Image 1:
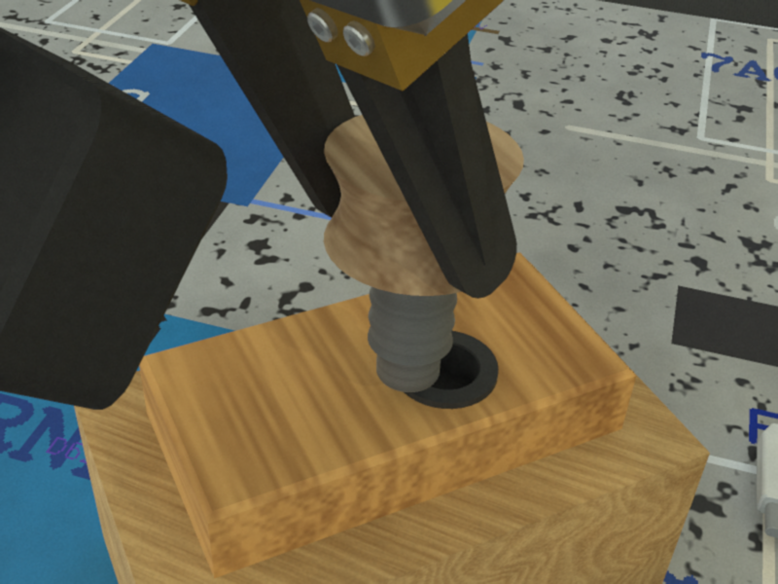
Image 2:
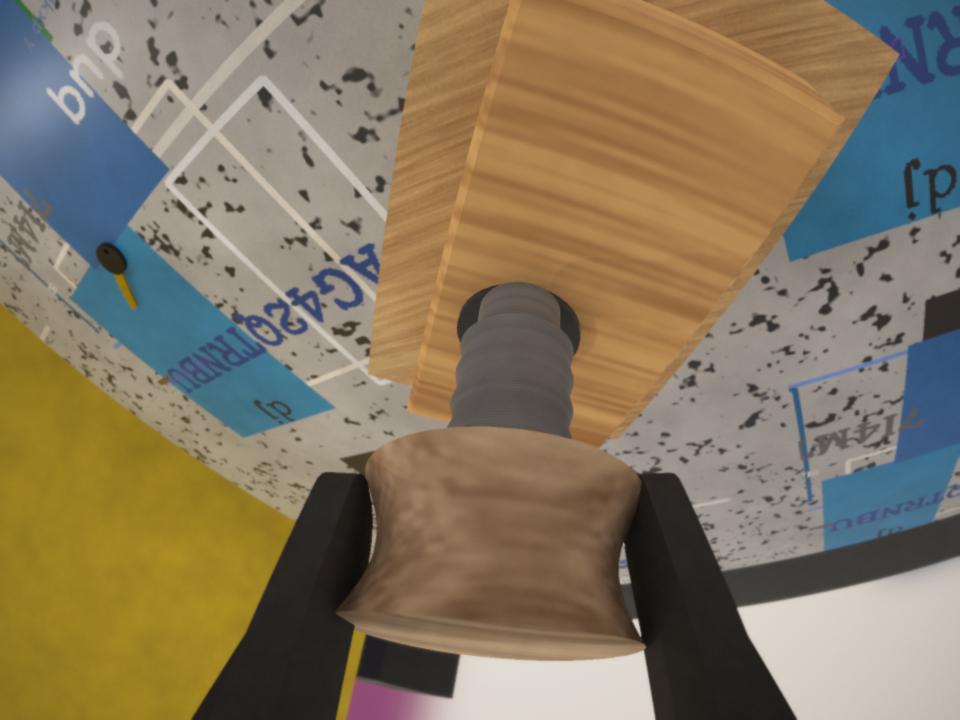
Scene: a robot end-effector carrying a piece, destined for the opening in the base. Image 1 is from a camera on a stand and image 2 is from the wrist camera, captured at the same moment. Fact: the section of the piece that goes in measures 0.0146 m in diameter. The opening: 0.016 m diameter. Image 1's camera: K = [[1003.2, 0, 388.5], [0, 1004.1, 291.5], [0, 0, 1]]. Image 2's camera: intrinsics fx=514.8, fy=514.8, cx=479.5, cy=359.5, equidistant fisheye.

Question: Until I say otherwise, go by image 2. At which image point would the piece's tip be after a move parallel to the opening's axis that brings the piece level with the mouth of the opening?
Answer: (522, 293)

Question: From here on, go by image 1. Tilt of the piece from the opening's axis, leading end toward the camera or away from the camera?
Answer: Toward

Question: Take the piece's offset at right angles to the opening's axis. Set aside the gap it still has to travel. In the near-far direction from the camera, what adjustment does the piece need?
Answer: Move it farther from the camera.

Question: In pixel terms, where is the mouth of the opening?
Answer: (445, 364)

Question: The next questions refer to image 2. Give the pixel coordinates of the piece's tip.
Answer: (520, 309)

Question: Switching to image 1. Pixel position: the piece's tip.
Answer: (407, 372)

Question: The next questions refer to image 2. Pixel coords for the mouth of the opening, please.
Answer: (518, 336)

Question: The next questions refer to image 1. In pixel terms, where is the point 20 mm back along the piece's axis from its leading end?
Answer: (412, 302)

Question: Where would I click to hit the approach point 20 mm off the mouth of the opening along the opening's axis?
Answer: (452, 300)

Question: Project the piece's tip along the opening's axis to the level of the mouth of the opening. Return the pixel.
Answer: (406, 385)

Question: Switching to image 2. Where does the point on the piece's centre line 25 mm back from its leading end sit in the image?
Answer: (509, 428)

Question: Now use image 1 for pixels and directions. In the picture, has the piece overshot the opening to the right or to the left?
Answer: It has overshot to the left.

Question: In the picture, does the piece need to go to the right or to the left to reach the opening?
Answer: It needs to go to the right.

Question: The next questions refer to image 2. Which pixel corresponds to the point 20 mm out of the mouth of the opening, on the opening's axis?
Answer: (506, 417)
